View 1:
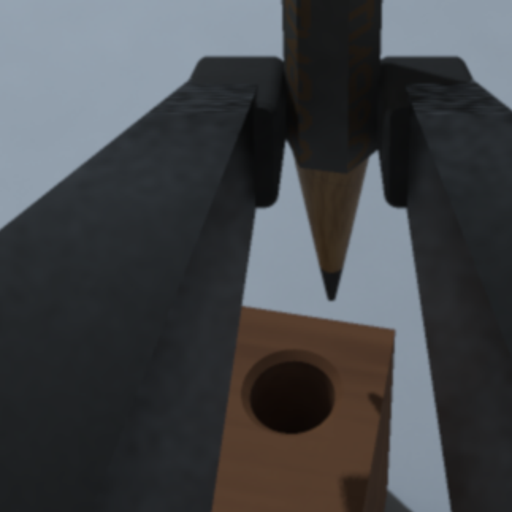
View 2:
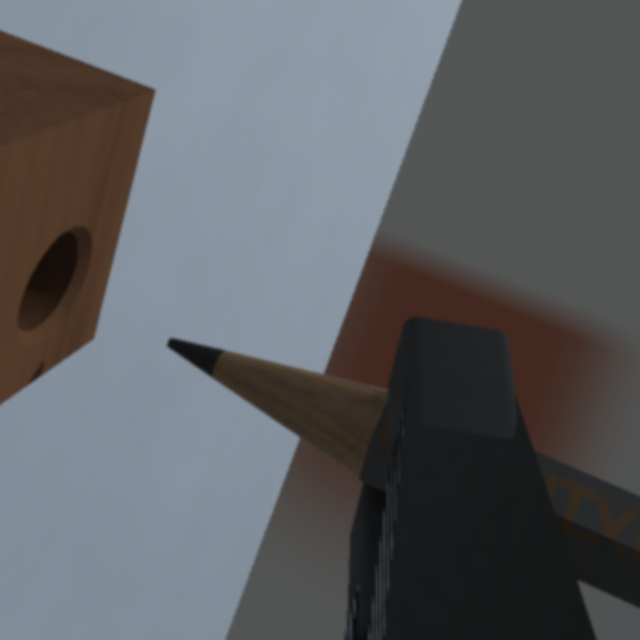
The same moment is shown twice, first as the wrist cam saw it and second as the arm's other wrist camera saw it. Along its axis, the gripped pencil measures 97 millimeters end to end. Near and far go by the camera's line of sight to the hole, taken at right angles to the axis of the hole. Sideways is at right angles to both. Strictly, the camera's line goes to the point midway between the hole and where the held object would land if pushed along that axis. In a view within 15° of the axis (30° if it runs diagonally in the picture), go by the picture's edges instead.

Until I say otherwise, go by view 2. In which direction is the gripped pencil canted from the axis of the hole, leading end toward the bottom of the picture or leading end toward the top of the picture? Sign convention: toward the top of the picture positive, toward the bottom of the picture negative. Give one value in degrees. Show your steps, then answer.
Leading end at [169, 342]
50 mm back along its center line: [601, 533]
If it were straight, that would be at [601, 533]
The difference has a component of 0.0 px toward the top of the picture
At about 10.63 px/mm, that's 0.0 / 10.63 = 0.0 mm
Its back end leans asin(0.0 / 50) = 0° that way
=> 0
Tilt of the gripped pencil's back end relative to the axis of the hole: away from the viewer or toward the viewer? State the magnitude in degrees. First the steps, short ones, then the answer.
If it were straight, the gripped pencil would be seen about 71° from end-on
It's seen about 71° from end-on
Its back end leans 71 - 71 = 0°
=> 0°
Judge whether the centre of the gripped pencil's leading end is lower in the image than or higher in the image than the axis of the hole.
Lower
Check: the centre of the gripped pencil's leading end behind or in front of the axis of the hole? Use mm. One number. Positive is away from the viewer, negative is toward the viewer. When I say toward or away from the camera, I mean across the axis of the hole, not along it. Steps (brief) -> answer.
View 2: leading end at [169, 342], hole at [56, 284]
View 1: leading end at [331, 298], hole at [292, 391]
Let g be the gap along the axis, d the offset away from view 2's camera, and s the offset downward in view 2
s ≈ 0.7 mm
In view 2 it looks 14.0 mm out along the axis: 0.91 g + 0.41 d = 14.0
In view 1 it looks 5.4 mm across the axis (right is positive): 0.7 d + 0.71 s = 5.4
Solving: g = 12.2 mm, d = 7.0 mm
=> 7.0
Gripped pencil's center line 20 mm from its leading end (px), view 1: [331, 181]
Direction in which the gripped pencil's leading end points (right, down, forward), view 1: [0.00, 0.85, 0.53]
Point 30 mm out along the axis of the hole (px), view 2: [303, 393]
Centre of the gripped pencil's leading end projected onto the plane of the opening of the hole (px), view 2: [76, 301]
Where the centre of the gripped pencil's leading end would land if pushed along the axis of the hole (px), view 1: [331, 360]
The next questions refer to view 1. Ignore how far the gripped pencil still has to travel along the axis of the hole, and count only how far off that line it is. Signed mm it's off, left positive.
-5.3 mm
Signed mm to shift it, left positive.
5.3 mm
